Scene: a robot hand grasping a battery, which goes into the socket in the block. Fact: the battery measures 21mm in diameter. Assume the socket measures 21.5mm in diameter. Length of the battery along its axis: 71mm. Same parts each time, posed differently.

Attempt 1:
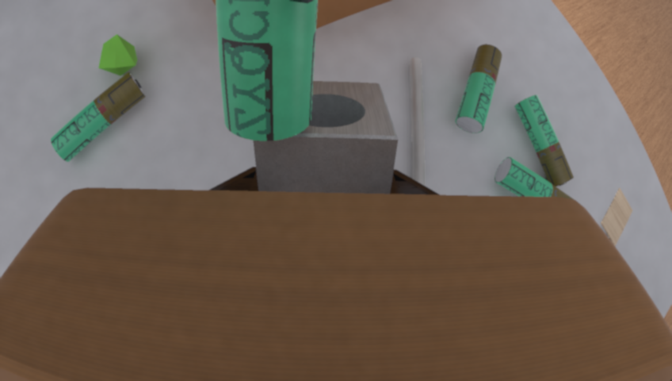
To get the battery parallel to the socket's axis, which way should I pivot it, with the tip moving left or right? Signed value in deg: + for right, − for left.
2.1

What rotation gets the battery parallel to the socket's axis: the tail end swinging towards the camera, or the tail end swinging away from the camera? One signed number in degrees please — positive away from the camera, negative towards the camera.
3.2

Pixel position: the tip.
(267, 118)

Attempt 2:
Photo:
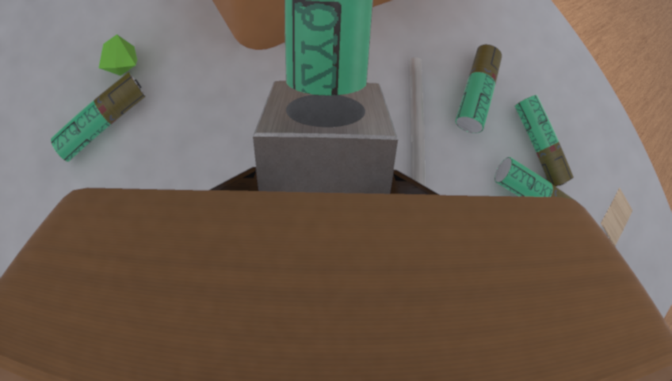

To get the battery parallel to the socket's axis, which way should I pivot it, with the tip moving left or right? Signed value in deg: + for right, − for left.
0.0

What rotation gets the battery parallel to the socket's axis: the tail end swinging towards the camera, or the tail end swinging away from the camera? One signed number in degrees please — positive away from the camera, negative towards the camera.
0.0

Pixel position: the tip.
(326, 81)

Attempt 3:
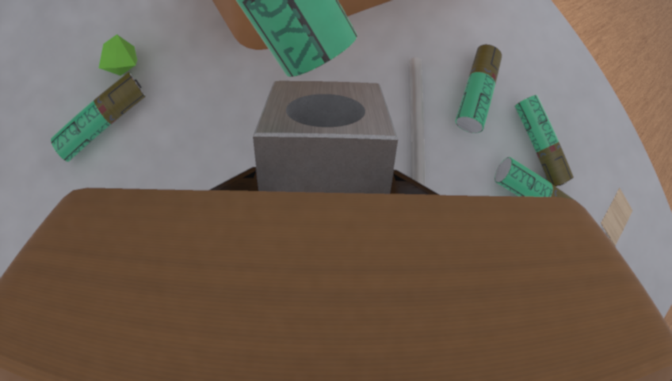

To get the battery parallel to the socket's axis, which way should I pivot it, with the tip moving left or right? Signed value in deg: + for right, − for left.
-30.9

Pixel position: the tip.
(321, 54)

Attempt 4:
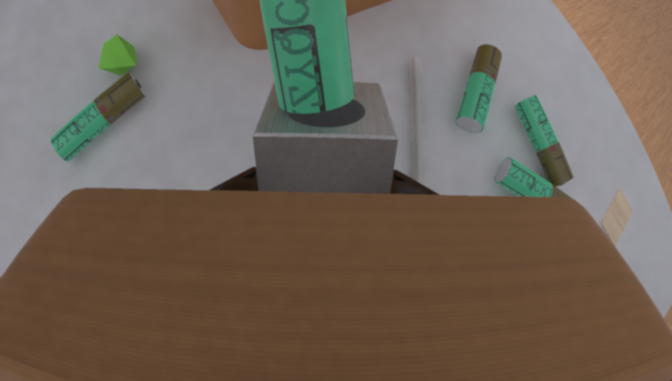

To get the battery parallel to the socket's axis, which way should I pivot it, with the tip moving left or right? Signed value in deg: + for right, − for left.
-8.4

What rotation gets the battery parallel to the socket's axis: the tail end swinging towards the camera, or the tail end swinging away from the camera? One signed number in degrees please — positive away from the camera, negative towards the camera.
-2.6

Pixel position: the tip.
(316, 99)

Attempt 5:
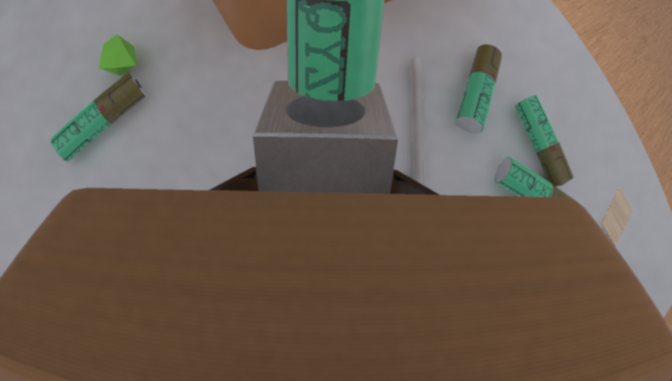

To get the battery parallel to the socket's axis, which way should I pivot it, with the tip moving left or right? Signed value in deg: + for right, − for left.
0.6

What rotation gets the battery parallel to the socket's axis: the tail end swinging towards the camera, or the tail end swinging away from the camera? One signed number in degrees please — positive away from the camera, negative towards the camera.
5.0

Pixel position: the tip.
(331, 81)

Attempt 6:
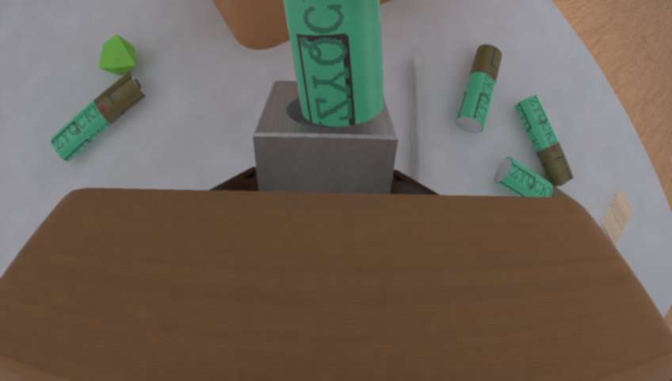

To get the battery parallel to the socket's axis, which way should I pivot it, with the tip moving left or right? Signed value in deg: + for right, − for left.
-7.4

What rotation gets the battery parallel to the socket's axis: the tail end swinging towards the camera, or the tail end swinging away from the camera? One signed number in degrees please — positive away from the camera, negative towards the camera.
4.1

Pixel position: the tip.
(342, 106)

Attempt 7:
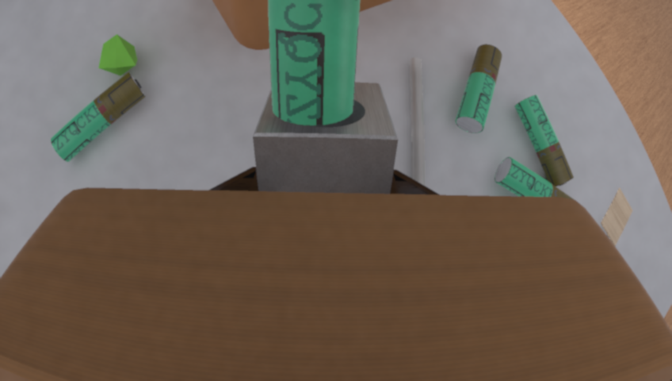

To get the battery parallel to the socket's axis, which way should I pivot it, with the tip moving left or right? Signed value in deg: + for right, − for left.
0.0

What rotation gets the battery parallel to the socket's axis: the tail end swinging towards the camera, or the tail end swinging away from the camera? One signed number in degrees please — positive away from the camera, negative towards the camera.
0.0

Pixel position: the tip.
(312, 108)

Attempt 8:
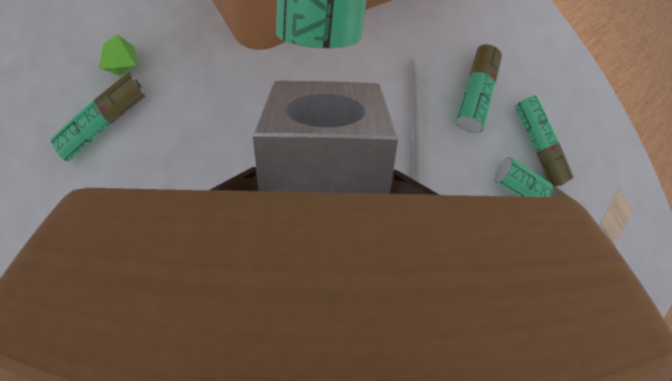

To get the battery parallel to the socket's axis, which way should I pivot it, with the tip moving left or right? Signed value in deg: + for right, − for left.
3.4

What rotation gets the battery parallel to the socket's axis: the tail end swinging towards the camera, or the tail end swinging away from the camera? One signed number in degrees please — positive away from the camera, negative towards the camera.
4.7

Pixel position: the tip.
(318, 35)
